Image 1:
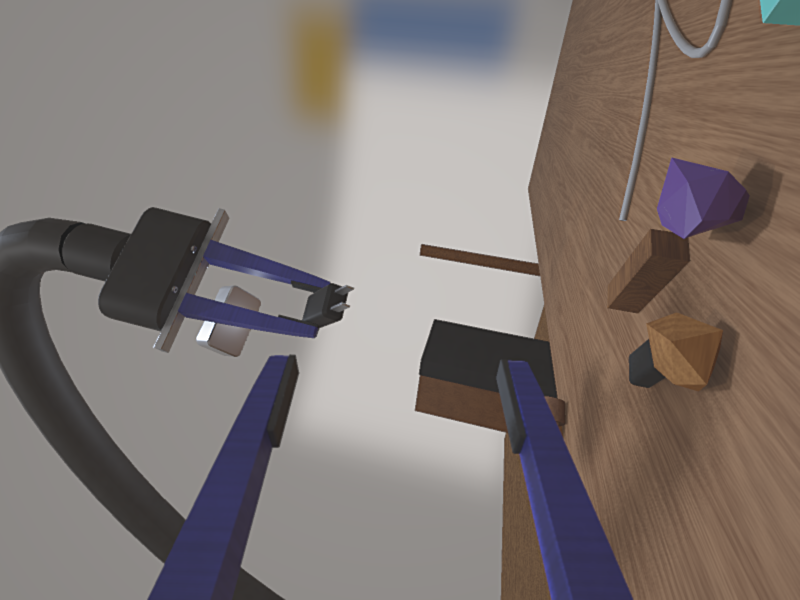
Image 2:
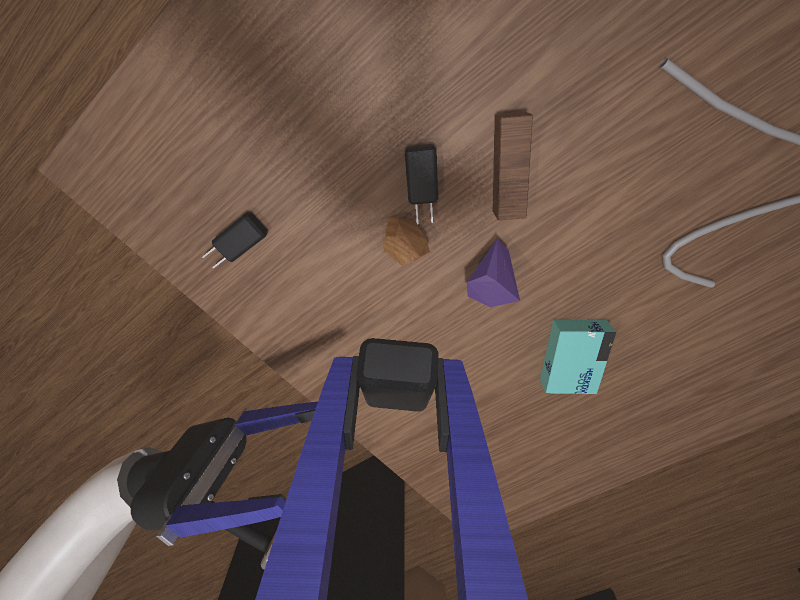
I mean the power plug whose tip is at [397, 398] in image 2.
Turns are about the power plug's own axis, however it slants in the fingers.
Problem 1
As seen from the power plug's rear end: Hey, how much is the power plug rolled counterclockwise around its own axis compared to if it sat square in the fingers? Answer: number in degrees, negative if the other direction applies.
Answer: -4.1
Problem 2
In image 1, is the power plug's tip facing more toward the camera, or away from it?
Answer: Toward
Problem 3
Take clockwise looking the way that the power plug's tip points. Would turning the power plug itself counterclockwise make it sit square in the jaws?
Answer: Yes
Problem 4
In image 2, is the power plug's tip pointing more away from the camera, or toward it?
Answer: Away
